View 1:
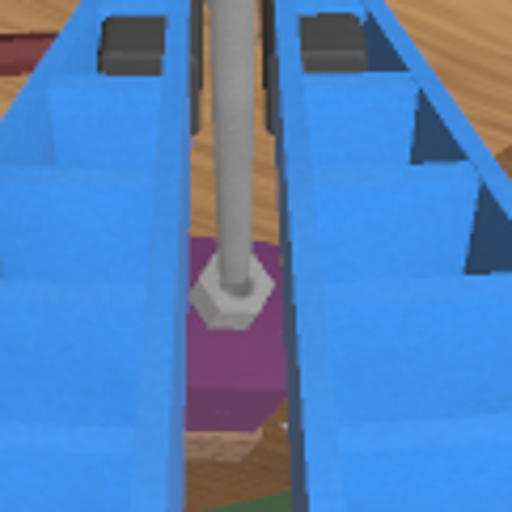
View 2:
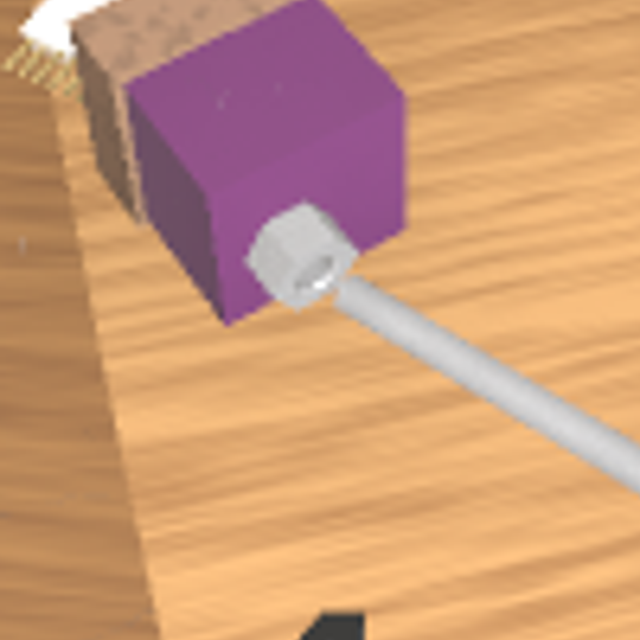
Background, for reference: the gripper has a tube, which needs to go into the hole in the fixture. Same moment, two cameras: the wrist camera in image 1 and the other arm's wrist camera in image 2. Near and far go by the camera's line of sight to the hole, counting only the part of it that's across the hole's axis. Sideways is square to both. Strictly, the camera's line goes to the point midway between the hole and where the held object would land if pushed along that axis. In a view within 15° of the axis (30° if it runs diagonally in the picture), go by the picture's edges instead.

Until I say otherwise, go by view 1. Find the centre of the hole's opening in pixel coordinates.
(237, 281)
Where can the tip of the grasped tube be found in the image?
(234, 269)
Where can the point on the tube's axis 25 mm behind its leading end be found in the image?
(234, 220)
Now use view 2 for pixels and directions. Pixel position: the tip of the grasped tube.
(347, 292)
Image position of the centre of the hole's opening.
(316, 274)
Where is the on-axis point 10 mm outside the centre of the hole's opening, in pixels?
(349, 317)
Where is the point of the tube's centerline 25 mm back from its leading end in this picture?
(469, 366)
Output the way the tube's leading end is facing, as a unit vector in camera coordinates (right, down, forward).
[-0.79, -0.46, 0.40]
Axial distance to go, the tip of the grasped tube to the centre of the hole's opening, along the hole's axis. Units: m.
0.0057 m
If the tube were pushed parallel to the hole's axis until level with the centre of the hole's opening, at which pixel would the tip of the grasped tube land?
(328, 268)
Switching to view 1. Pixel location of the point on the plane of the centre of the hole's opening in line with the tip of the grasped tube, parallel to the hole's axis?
(226, 281)
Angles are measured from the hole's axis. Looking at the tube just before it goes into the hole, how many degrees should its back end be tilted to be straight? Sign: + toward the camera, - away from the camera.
-14.0°
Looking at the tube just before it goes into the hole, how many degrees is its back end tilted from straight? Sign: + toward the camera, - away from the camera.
+14.0°
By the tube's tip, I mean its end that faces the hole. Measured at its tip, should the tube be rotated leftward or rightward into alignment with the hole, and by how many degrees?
Leftward, 11.6°
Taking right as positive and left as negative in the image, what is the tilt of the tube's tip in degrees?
11.6°
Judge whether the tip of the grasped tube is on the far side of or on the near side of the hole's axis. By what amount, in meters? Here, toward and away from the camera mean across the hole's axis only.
0.0013 m to the near side
